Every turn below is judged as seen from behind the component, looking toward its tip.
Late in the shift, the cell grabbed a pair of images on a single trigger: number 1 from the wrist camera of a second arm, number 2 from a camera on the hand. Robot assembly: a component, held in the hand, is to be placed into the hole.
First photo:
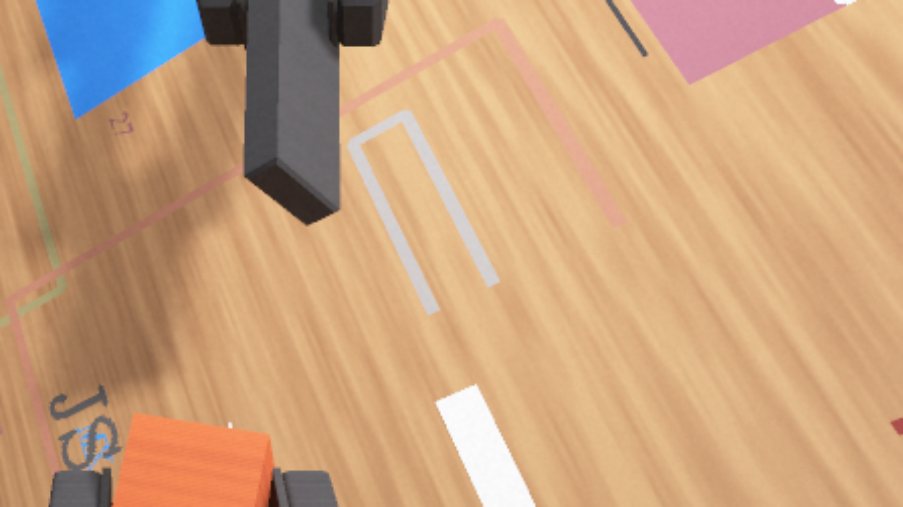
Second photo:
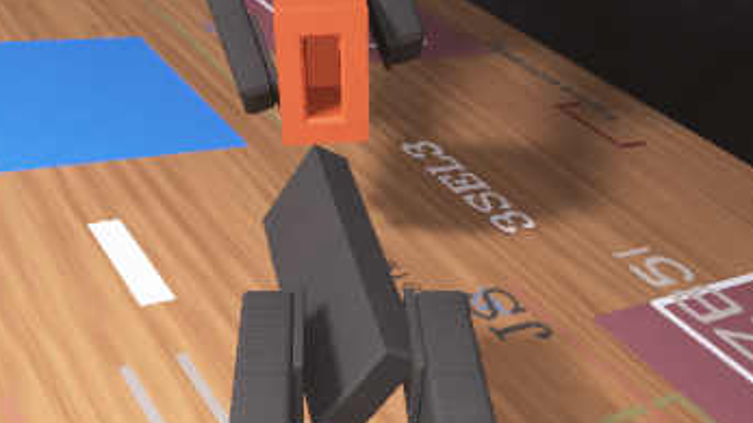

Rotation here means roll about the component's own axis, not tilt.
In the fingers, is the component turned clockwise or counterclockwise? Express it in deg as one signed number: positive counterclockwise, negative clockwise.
-32.3
